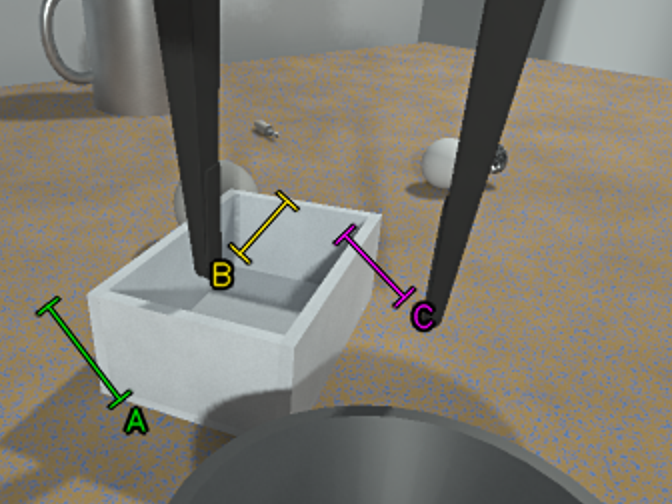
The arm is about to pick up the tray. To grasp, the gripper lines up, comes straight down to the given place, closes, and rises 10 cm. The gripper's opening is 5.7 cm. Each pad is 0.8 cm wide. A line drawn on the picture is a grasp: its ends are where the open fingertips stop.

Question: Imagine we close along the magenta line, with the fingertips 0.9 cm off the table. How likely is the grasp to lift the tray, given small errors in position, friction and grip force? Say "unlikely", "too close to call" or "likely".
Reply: unlikely
